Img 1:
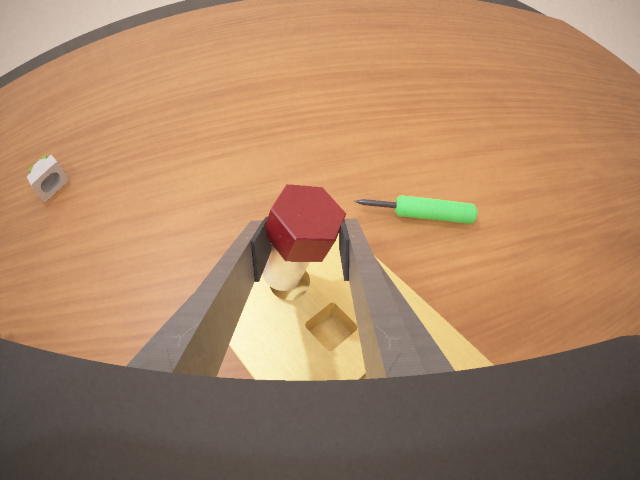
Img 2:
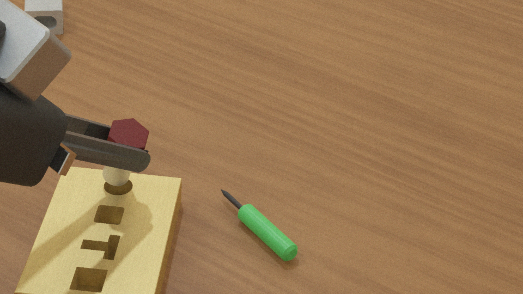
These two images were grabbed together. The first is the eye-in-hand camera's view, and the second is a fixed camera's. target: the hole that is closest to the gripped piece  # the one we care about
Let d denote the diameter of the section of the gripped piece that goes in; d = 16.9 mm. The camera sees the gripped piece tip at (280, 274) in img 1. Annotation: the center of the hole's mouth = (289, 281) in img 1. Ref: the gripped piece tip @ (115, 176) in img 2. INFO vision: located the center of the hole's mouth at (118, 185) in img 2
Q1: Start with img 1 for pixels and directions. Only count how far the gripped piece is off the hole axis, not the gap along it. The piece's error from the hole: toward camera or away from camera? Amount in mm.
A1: Away from camera, 1.2 mm.
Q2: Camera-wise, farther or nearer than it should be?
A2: Farther
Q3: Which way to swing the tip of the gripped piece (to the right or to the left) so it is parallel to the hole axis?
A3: Right
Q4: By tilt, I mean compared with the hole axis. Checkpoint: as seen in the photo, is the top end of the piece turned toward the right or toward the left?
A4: right
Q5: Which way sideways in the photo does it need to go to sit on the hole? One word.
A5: right
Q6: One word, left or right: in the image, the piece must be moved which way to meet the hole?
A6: right
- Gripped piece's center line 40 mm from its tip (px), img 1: (306, 217)
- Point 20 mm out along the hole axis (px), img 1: (284, 257)
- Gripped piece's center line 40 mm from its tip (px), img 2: (127, 137)
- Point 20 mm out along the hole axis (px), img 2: (117, 161)
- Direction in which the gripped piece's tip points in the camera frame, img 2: [-0.30, 0.60, 0.74]
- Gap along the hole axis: 5.8 mm
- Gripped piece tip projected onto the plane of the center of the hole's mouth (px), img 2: (115, 183)
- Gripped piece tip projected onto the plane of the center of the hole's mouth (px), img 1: (282, 280)
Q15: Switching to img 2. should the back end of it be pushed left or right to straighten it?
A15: left
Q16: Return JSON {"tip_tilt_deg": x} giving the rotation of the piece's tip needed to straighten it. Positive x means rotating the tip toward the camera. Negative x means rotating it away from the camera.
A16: {"tip_tilt_deg": 15}
